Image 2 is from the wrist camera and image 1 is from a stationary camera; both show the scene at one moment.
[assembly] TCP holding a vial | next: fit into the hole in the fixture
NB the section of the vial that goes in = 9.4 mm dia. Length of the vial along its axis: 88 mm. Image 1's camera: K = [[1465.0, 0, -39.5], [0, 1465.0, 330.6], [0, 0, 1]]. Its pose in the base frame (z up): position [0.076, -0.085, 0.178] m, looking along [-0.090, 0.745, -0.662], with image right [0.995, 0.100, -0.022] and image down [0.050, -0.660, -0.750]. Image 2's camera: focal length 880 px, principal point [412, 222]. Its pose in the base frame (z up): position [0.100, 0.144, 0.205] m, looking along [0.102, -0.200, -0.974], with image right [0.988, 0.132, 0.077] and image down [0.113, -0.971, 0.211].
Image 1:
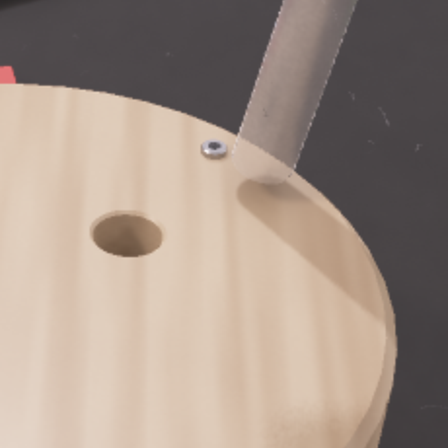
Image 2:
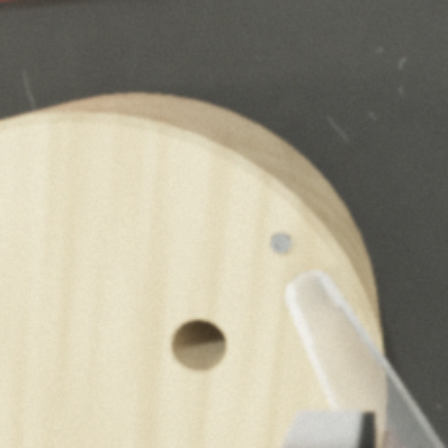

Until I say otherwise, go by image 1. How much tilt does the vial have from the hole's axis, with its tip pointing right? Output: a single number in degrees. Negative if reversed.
-10
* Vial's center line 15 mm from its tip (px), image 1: [291, 80]
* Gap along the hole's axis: 3.1 mm
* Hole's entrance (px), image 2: [199, 346]
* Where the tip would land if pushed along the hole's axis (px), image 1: [258, 184]
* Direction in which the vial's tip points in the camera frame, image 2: [-0.26, -0.20, 0.95]
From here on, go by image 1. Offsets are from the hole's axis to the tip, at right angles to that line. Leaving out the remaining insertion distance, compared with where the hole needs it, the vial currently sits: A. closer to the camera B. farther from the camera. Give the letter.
B
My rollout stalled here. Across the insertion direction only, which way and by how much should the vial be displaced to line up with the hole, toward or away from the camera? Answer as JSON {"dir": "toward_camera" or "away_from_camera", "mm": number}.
{"dir": "toward_camera", "mm": 14.7}
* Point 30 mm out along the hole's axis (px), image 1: [140, 50]
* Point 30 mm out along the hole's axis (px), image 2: [167, 415]
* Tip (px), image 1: [260, 167]
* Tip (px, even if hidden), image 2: [310, 294]
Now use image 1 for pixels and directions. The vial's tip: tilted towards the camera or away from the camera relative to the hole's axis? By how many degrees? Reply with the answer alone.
3° towards
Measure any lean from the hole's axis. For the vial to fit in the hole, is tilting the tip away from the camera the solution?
Yes
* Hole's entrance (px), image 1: [127, 233]
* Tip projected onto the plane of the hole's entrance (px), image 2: [311, 289]
